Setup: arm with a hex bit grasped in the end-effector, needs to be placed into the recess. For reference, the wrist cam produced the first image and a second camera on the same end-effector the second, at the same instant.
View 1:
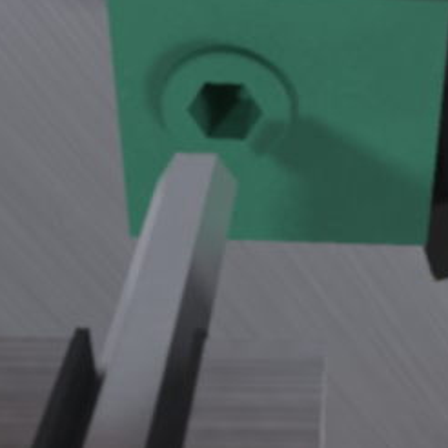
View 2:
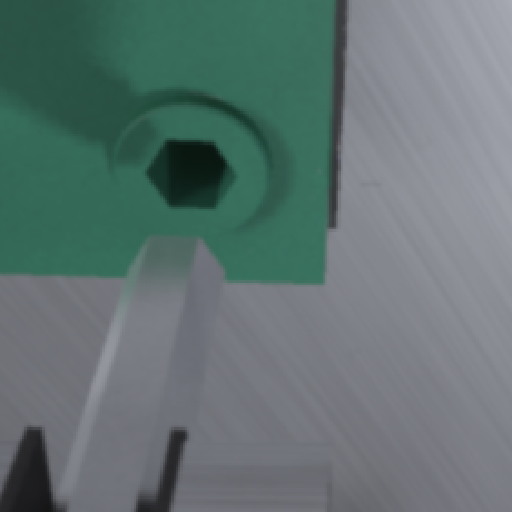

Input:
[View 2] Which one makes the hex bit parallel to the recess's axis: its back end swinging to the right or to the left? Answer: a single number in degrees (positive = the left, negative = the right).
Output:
0
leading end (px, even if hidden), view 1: (198, 179)
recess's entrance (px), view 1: (225, 111)
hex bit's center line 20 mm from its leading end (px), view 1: (169, 290)
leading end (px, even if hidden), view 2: (177, 267)
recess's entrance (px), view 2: (191, 174)
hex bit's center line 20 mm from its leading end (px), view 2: (142, 405)
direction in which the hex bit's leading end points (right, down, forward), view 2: [-0.04, -0.51, 0.86]
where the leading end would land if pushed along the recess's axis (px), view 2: (200, 178)
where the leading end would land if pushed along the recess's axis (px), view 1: (217, 108)
